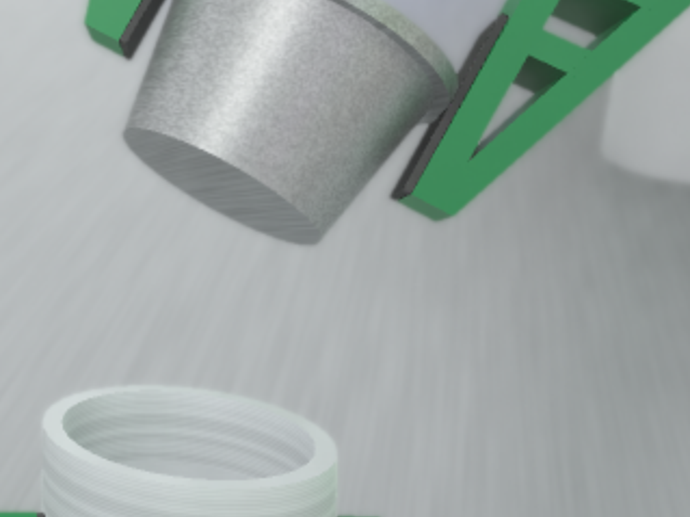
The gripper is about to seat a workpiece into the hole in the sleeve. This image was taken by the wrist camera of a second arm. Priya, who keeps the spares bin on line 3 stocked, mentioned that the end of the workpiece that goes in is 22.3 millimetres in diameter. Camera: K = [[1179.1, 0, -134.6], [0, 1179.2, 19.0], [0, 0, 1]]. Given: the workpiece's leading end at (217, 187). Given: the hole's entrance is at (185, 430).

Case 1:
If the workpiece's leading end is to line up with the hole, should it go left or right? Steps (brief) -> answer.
Leading end at (217, 187), hole at (185, 430)
Gap along the axis ≈ 24.9 mm
Pushed straight in, it lands at (213, 424)
Its miss has a component of 27.6 px right
Scale that way ≈ 10.09 px/mm
Offset = 27.6 / 10.09 = 2.7 mm
Answer: Left

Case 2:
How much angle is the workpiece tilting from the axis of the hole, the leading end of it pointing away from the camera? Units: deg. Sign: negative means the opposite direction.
-23

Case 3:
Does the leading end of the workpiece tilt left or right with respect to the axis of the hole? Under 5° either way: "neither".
Left

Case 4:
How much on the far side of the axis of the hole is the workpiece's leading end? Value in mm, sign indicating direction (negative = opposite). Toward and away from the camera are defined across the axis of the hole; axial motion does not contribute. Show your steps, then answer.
Leading end at (217, 187), hole at (185, 430)
Gap along the axis ≈ 24.9 mm
Pushed straight in, it lands at (213, 424)
Its miss has a component of 9.3 px away from the camera
Scale that way ≈ 3.31 px/mm
Offset = 9.3 / 3.31 = 2.8 mm
Answer: 2.8
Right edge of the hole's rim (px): (315, 445)
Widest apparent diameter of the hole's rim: 255 px
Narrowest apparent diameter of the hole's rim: 85 px
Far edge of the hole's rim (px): (187, 392)
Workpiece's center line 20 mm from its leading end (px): (307, 29)
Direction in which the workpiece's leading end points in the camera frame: [-0.54, 0.82, -0.19]
